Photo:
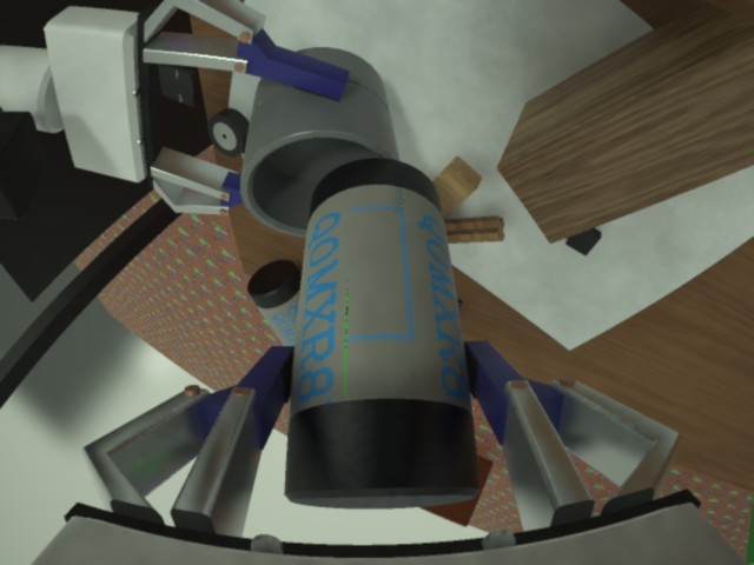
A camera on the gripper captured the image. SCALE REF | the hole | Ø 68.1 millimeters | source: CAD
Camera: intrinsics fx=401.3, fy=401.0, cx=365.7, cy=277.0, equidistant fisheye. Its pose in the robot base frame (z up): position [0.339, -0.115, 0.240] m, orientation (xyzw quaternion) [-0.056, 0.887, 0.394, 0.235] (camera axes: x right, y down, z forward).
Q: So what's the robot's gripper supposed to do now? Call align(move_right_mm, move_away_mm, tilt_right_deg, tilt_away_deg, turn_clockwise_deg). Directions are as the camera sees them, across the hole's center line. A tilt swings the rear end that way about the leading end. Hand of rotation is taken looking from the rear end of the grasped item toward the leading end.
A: align(-25.2, -8.0, 4, 8, 0)
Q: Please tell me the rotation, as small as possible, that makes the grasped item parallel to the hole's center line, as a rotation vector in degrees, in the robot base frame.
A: [-8, -4, -3]
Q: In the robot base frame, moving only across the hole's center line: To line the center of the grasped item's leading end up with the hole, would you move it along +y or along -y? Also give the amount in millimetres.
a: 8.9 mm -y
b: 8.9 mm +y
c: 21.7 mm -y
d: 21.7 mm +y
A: a
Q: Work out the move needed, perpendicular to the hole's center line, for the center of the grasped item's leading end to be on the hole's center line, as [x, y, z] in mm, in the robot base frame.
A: [19.9, -8.9, 14.9]
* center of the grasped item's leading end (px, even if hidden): (375, 207)
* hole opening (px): (322, 193)
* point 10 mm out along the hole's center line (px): (322, 209)
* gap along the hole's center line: 4.9 mm
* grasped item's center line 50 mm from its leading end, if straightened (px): (386, 299)
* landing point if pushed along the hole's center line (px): (374, 199)
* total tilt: 9°
